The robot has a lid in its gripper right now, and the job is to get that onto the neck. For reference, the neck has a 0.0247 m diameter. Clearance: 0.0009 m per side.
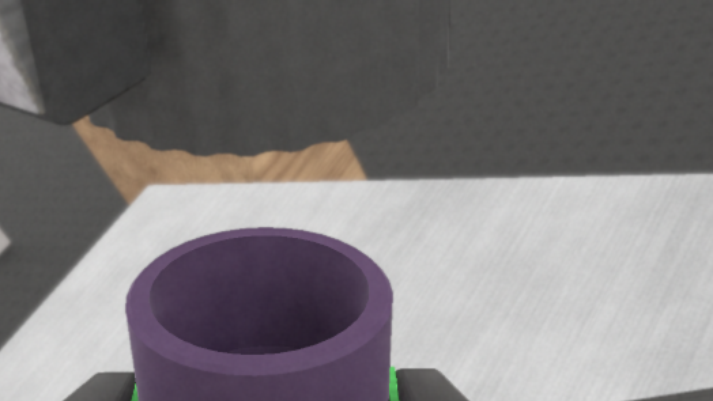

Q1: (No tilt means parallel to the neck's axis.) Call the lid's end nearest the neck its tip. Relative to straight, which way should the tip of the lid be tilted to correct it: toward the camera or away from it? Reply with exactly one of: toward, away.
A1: toward

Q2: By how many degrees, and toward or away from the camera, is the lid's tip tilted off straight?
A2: 5 degrees, away from the camera.

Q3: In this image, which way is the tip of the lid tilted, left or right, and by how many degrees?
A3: Right, 4 degrees

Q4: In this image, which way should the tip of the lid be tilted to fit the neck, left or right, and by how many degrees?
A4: Left, 4 degrees

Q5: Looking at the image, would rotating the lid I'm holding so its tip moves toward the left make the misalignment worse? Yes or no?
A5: No

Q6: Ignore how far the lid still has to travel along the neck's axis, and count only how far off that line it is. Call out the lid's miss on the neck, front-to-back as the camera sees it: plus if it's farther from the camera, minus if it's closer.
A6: +1.7 mm

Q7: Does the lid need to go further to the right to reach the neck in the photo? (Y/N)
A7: N

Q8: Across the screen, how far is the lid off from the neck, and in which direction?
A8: 0.9 mm to the right
